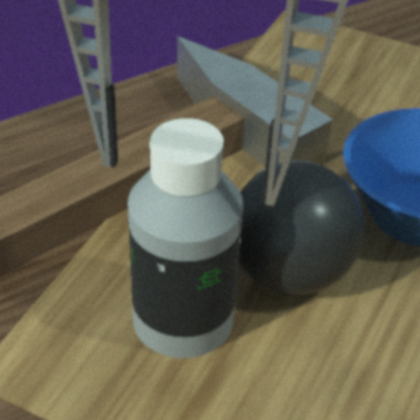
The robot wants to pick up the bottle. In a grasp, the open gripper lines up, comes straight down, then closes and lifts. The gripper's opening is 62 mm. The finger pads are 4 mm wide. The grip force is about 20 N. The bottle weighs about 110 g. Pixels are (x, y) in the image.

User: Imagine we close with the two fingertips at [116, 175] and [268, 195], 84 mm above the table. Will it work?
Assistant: Yes.
